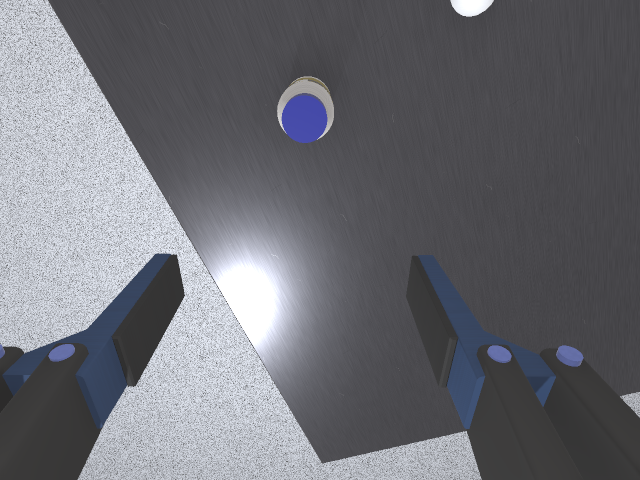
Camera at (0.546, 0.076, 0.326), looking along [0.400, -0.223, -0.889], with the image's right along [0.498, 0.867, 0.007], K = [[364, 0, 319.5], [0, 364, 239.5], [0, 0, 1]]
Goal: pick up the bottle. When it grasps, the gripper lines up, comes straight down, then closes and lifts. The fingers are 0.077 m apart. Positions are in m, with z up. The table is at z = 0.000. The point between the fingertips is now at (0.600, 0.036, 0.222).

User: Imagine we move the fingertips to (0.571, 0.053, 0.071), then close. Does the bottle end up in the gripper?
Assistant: Yes
